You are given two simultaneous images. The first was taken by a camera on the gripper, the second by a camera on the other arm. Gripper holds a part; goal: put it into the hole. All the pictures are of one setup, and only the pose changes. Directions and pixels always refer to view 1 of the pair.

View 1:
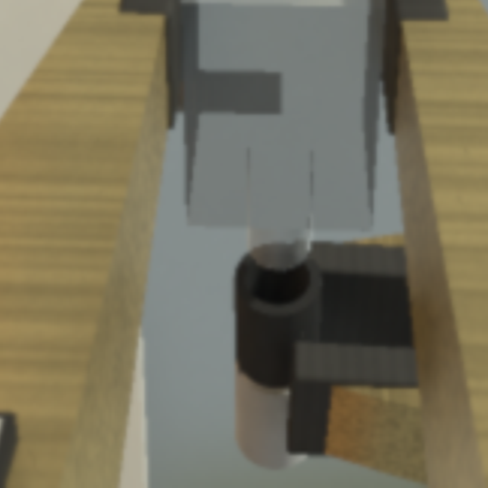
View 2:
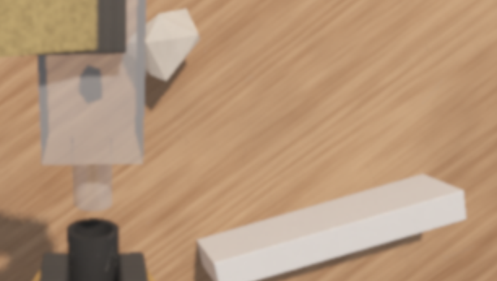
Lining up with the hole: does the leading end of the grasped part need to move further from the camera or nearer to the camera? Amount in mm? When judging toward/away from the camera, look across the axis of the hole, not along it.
0 mm
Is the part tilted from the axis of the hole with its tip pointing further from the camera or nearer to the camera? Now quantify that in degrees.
0°
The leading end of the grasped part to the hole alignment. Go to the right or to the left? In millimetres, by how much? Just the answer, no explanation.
0 mm
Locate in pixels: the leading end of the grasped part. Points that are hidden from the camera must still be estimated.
(278, 244)
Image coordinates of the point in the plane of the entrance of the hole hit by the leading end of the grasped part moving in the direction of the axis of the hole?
(277, 277)

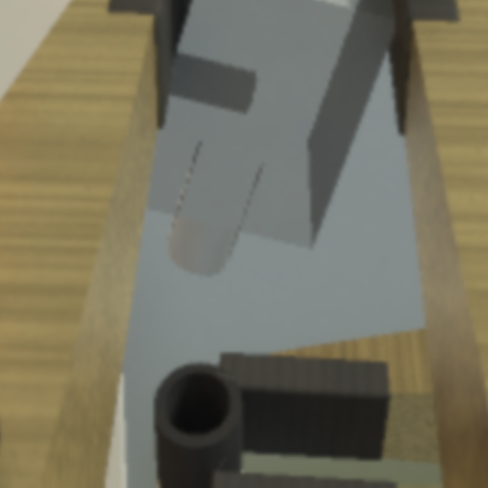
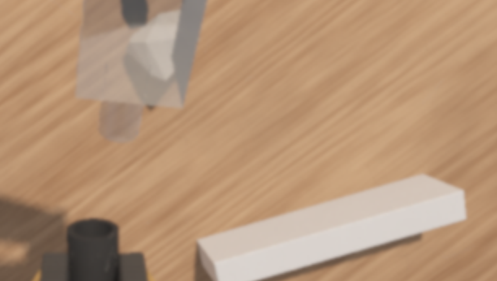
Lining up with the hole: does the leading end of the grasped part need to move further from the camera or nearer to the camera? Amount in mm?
7 mm nearer
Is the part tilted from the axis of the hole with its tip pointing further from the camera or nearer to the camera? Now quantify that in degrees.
5° nearer
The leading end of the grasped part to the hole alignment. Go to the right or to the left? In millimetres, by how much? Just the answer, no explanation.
1 mm left
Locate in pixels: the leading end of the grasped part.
(197, 250)
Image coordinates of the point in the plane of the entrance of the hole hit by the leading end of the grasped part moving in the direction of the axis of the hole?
(200, 365)

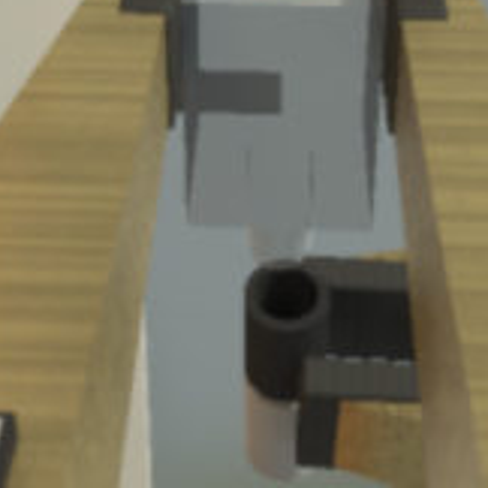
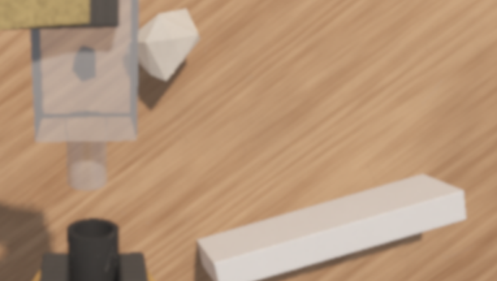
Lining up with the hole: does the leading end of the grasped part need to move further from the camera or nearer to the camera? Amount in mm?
2 mm further
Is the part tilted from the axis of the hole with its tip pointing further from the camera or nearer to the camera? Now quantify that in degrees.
0°
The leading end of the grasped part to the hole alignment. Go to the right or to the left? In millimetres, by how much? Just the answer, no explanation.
2 mm right
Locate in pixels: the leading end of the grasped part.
(278, 244)
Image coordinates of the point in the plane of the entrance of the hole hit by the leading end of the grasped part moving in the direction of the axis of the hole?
(277, 300)
